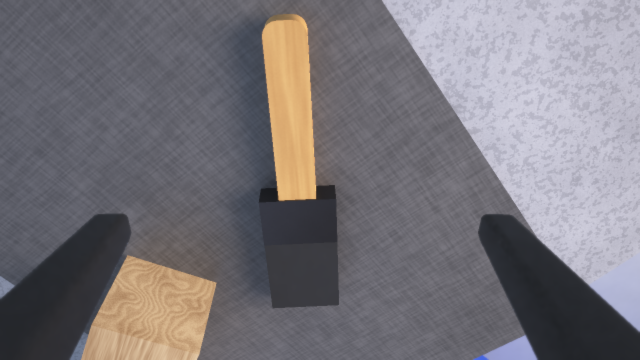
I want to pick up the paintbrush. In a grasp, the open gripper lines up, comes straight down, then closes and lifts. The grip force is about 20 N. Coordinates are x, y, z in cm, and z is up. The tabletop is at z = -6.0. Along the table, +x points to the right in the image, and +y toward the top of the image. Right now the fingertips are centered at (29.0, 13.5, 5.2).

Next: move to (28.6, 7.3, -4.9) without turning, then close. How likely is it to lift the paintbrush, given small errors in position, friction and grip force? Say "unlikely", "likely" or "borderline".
borderline

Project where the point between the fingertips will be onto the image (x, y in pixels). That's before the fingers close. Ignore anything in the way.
(300, 207)

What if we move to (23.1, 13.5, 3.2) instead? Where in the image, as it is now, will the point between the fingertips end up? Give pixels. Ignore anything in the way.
(84, 184)

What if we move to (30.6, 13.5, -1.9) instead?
(349, 111)

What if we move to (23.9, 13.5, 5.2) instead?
(87, 227)

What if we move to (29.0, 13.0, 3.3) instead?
(306, 199)
